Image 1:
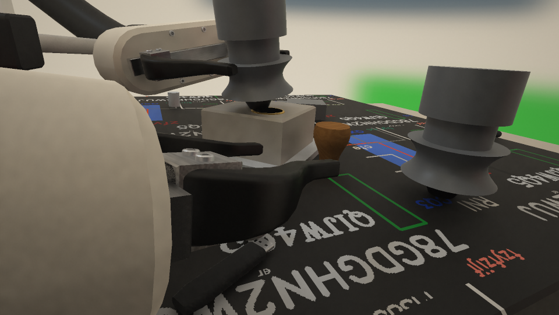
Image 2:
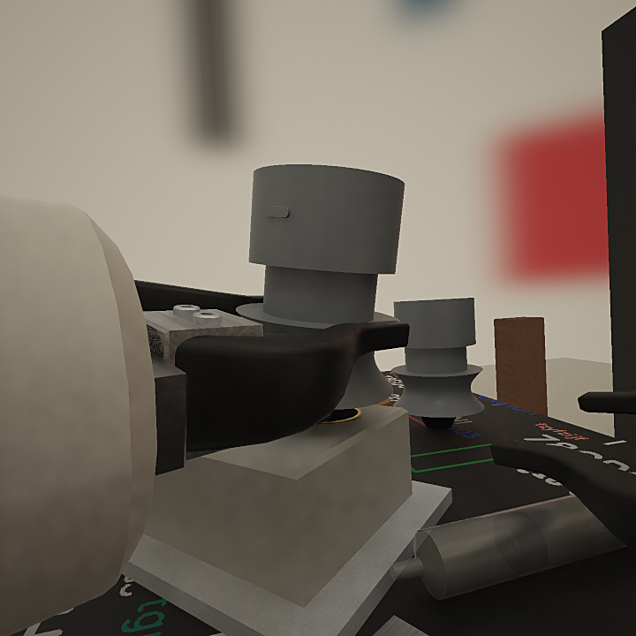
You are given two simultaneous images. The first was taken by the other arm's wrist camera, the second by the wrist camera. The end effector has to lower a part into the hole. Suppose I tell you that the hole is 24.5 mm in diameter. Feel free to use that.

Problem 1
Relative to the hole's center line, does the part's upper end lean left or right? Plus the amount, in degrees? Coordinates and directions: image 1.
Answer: 6 degrees left
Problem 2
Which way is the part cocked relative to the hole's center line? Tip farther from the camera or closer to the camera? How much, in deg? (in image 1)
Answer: 8 degrees farther
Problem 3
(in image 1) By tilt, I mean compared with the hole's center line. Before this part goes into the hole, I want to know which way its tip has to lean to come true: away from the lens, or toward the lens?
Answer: Toward the lens
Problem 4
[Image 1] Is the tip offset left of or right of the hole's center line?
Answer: left
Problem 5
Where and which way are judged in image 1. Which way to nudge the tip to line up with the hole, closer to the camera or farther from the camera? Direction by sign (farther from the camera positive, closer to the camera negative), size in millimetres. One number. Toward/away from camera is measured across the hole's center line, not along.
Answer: -5.1
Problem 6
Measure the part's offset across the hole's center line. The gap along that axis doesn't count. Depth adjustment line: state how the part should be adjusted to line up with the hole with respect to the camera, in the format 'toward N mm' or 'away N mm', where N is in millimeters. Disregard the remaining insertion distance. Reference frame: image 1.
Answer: toward 5.1 mm
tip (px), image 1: (259, 106)
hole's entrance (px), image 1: (267, 110)
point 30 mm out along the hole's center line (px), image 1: (269, 71)
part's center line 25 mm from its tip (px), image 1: (256, 76)
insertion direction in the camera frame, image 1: [-0.05, 0.94, 0.35]
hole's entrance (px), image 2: (326, 413)
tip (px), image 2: (310, 414)
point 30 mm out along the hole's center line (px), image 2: (322, 335)
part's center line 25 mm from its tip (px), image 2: (315, 348)
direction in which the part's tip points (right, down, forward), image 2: [-0.08, 0.98, 0.16]
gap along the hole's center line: 1.7 mm
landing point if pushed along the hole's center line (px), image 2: (310, 418)
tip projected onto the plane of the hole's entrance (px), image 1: (258, 108)
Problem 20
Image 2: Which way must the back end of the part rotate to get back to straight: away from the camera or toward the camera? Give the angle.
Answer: Away from the camera, 7°
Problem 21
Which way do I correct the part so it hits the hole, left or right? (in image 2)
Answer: right
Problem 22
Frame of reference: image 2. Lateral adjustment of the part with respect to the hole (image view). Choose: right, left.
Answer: Right
